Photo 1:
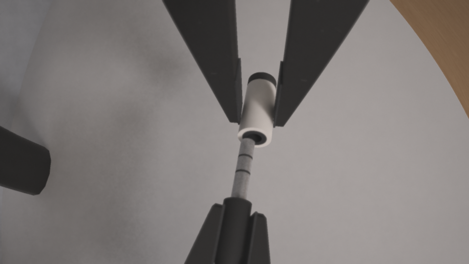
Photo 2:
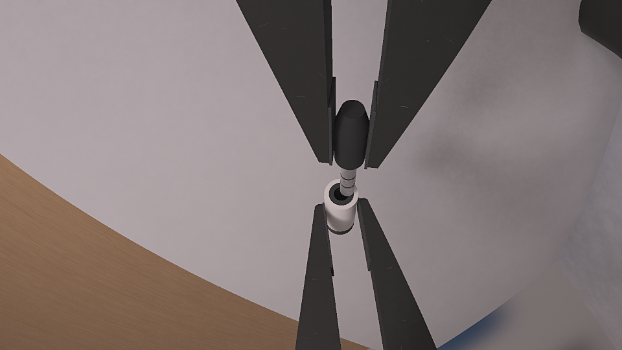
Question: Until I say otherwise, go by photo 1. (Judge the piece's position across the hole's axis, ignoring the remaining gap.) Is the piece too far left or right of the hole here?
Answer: left
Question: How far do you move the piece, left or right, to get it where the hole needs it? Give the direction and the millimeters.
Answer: 2.6 mm right
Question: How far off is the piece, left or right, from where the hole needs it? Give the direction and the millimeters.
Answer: 2.6 mm left
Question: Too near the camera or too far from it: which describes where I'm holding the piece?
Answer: Too far from it.
